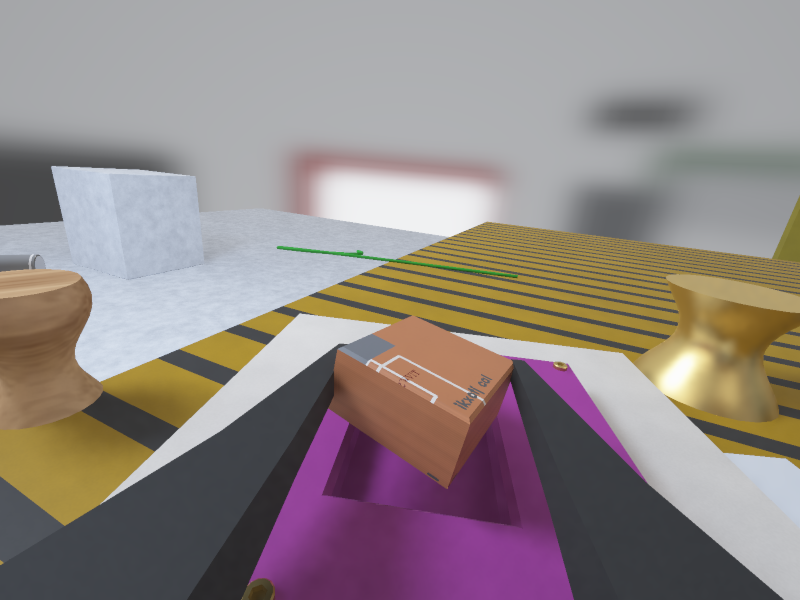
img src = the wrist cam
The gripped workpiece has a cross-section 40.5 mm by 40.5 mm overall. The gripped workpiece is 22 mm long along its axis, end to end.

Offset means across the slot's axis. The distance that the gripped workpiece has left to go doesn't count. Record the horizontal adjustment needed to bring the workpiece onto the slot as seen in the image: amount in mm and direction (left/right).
3 mm right
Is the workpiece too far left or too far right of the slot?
left
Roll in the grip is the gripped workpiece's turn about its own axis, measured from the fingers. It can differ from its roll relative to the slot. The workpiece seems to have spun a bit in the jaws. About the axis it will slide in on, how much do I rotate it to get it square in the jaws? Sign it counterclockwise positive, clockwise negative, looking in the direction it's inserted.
26°
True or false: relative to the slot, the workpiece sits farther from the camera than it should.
True
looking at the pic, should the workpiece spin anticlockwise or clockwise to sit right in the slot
anticlockwise
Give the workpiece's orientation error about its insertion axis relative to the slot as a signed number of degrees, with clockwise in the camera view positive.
26°
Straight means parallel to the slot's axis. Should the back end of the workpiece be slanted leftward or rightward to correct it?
It should be slanted leftward.
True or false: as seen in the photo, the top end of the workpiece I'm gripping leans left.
False
